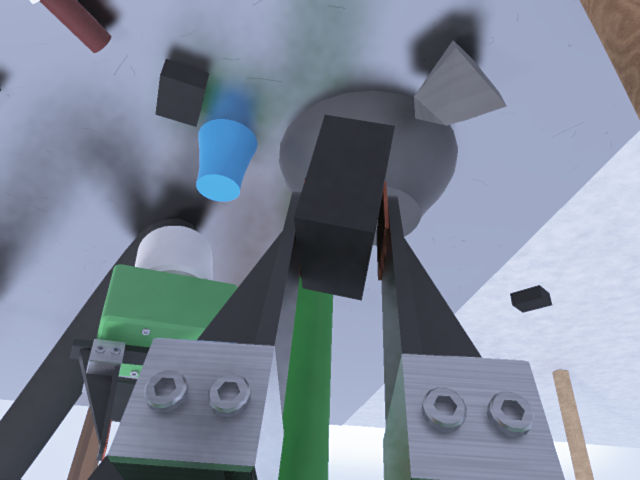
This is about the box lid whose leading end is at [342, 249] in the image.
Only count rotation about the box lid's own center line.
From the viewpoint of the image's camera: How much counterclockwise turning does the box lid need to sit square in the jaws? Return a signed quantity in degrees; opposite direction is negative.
9
